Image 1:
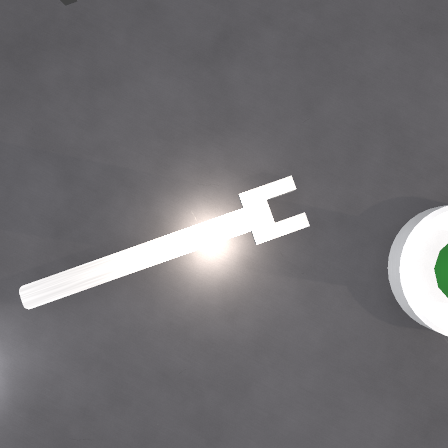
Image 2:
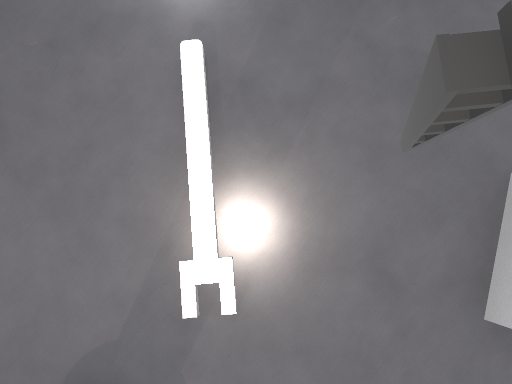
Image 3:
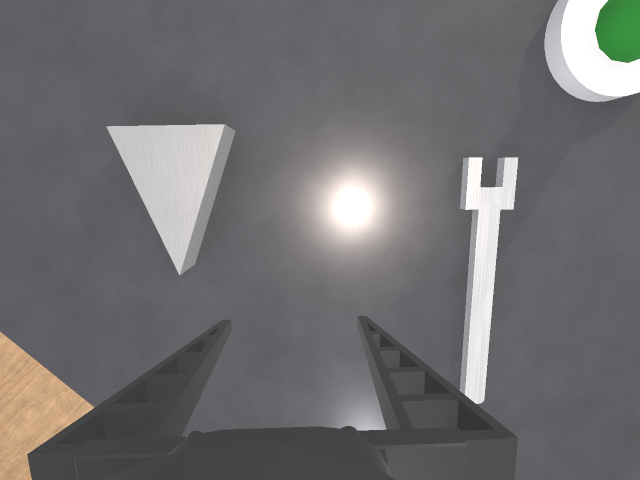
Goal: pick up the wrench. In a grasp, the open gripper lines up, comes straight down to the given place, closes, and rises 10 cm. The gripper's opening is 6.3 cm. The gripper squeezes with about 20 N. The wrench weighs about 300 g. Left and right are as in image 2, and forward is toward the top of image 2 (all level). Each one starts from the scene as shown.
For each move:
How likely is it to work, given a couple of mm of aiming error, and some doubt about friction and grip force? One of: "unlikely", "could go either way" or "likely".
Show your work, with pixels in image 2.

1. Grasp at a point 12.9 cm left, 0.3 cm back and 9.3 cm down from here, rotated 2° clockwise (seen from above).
Open fingertips: [176, 180] and [265, 174]
Their height above the table: 1.3 cm
Way in: clear.
Between the pads: nothing. They close 0.3 cm short of it.
Answer: unlikely

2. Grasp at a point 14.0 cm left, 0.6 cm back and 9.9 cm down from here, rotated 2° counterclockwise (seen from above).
Open fingertips: [163, 188] and [250, 176]
Their height above the table: 0.7 cm
Way in: clear.
The fingers overlap it by 0.3 cm from their tips.
Width at the pads: 1.7 cm
Once gripped, the pads press on it head-on.
Weight: about 300 g
Center of mass: [201, 185], 0.1 cm horizontally from the middle of where it's gripped
The pads can hold that.
Answer: likely

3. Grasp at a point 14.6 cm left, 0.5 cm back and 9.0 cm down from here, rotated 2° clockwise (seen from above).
Open fingertips: [150, 183] and [240, 176]
Their height above the table: 1.7 cm
Way in: clear.
Between the pads: nothing. They close 0.7 cm short of it.
Answer: unlikely
